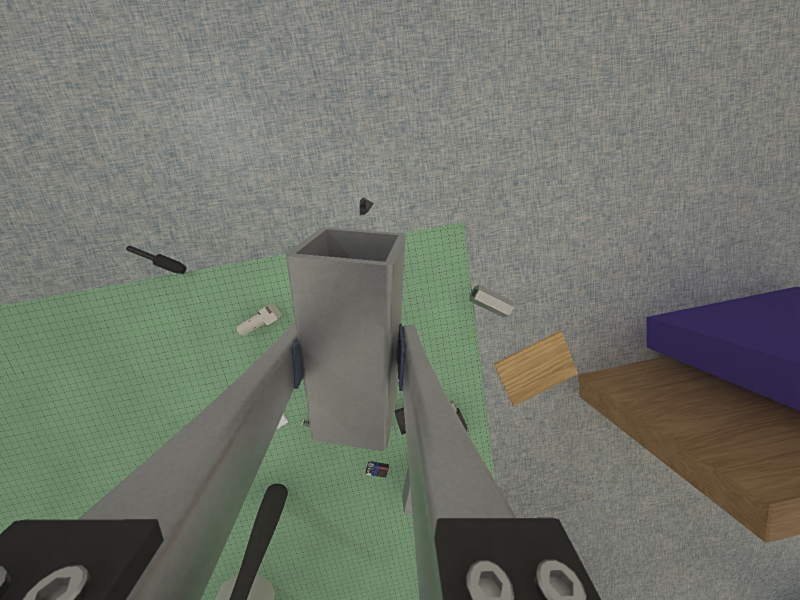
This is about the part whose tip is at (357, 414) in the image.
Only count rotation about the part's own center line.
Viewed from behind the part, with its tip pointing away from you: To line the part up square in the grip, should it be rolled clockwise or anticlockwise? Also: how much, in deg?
anticlockwise, 10 deg

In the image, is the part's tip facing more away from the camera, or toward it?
away
